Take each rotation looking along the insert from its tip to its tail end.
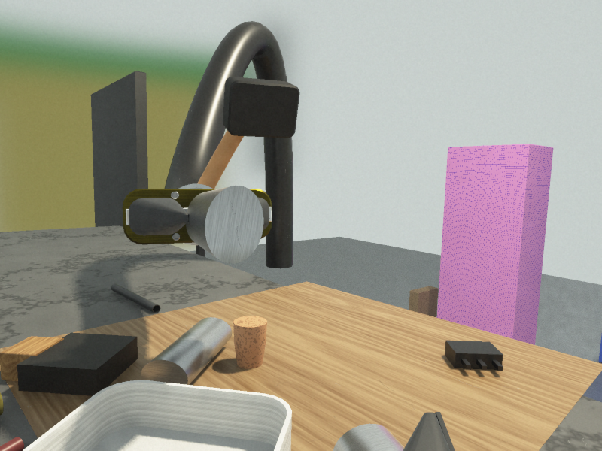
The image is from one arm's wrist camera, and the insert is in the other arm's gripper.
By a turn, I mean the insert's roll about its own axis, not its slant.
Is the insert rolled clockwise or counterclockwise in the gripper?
Clockwise
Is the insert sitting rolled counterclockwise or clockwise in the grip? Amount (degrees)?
10° clockwise
